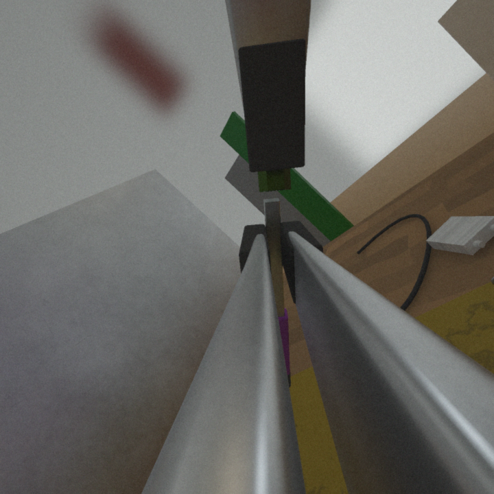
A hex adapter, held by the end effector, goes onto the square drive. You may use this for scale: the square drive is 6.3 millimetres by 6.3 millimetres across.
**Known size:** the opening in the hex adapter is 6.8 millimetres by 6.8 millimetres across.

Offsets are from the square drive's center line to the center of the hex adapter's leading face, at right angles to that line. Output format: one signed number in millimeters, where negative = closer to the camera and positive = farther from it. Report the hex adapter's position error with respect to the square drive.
4.1
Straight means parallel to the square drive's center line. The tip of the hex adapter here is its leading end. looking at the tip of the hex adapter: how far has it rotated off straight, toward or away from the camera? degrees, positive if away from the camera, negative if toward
-10°
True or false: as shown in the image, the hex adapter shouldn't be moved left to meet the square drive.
False
